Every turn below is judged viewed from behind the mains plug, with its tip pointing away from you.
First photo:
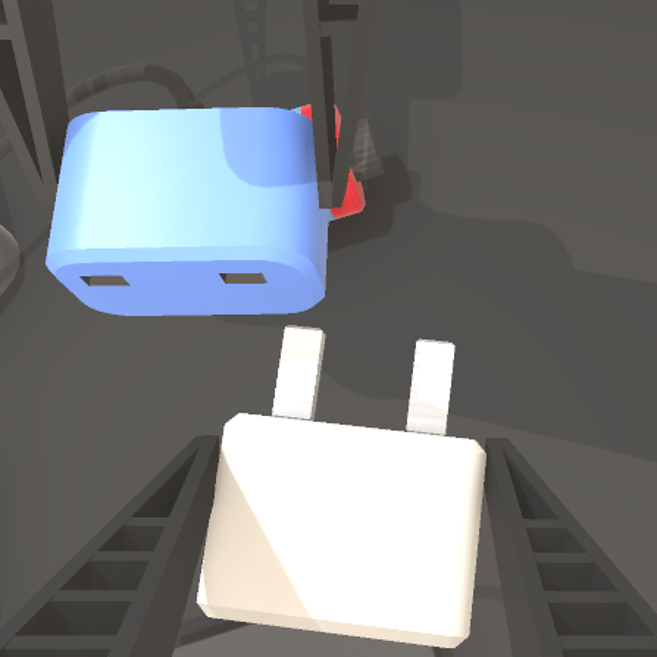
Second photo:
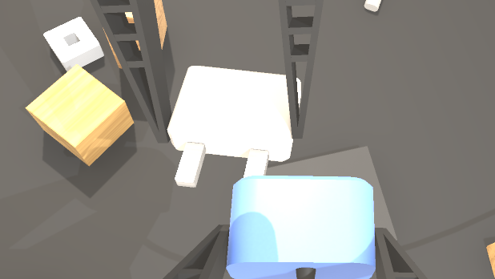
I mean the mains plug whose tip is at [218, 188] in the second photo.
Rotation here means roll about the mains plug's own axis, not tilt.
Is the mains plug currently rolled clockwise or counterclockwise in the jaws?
Counterclockwise

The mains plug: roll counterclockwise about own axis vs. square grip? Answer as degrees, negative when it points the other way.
5
